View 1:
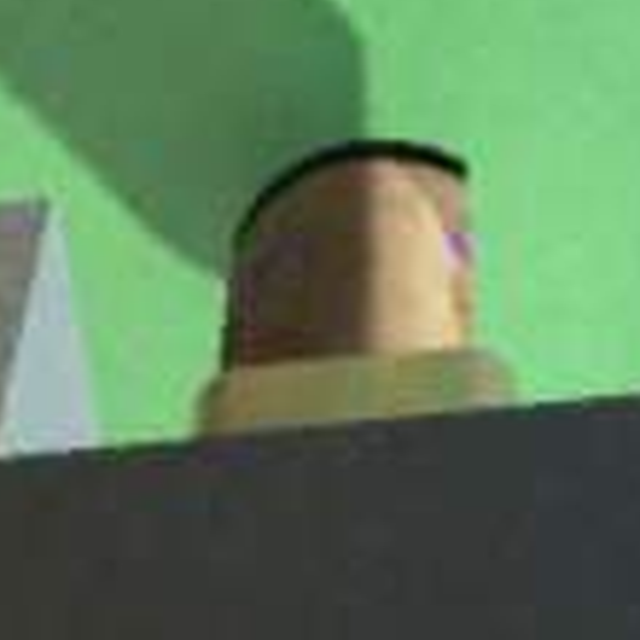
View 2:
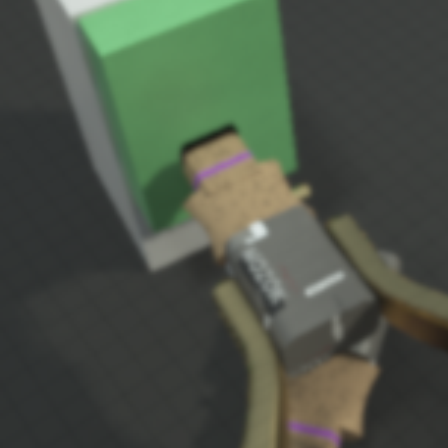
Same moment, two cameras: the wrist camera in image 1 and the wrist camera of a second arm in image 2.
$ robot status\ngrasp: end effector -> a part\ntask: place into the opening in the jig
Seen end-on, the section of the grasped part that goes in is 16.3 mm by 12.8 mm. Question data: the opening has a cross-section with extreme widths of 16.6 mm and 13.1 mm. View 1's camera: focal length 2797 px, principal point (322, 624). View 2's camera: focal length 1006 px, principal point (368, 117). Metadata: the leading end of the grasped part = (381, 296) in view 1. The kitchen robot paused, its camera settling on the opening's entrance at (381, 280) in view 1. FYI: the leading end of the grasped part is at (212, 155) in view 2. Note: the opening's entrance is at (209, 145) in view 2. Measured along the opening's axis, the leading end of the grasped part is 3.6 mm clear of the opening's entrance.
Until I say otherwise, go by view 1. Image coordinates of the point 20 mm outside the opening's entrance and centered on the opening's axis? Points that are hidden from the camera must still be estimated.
(378, 469)
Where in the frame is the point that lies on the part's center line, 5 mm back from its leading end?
(380, 341)
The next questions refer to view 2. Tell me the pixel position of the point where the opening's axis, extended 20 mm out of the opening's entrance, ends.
(244, 198)
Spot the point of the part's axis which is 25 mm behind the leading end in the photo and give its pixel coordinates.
(257, 223)
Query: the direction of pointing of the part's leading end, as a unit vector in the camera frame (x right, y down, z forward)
[-0.52, -0.62, 0.59]
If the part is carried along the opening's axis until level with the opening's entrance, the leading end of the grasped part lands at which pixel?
(206, 146)
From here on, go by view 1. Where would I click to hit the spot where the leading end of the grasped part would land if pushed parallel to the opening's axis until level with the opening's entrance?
(381, 265)
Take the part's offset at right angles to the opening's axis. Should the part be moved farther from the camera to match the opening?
Yes
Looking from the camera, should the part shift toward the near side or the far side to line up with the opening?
Far side
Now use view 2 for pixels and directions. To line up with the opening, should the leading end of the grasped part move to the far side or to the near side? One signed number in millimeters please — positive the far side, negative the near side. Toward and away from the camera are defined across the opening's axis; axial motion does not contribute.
0.2
